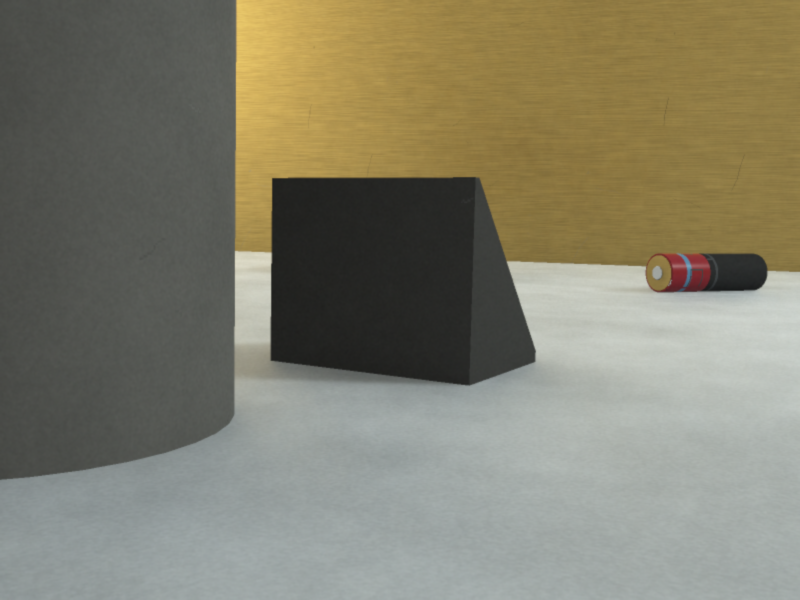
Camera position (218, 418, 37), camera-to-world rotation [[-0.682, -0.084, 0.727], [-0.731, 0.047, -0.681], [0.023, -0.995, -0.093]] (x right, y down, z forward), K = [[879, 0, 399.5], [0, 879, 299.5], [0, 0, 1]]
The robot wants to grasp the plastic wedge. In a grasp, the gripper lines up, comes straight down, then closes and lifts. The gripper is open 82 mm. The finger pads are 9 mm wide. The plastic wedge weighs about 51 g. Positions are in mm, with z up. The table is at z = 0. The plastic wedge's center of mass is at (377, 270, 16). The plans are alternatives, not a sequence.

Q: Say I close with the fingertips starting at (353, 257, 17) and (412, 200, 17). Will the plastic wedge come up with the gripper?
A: No.

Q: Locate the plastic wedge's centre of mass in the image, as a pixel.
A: (394, 300)

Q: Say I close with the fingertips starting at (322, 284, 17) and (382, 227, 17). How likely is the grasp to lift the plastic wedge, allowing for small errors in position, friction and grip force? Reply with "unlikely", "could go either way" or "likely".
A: unlikely
